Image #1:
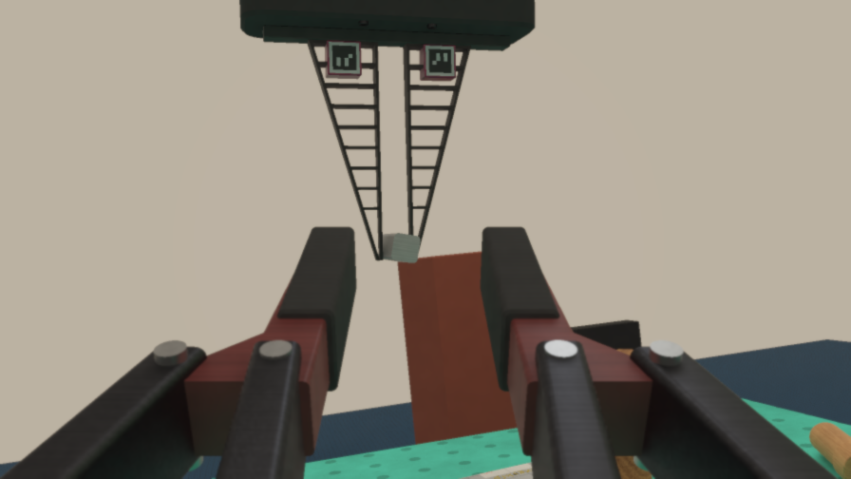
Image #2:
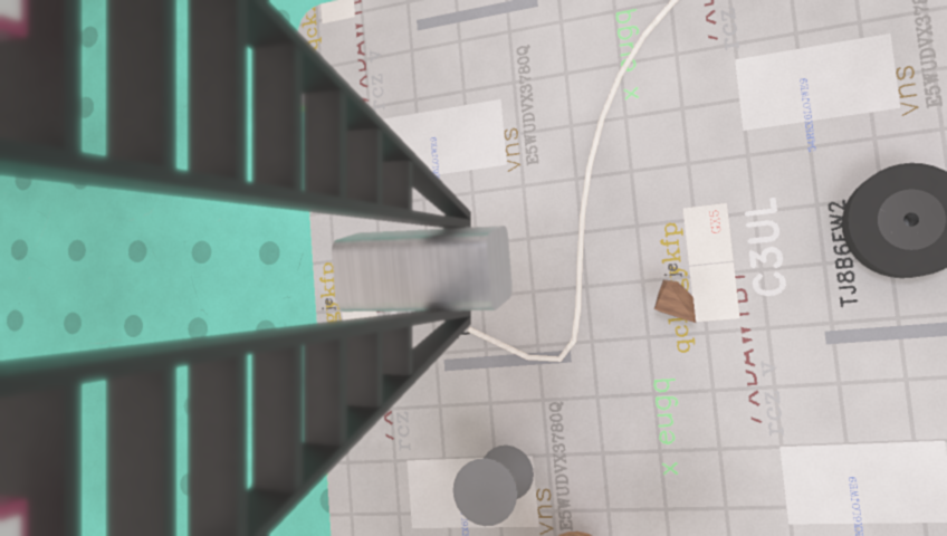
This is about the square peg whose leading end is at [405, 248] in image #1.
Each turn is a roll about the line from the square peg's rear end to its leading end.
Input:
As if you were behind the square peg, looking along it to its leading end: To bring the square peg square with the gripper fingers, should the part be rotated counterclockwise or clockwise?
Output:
Clockwise
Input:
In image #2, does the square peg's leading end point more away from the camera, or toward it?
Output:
Away
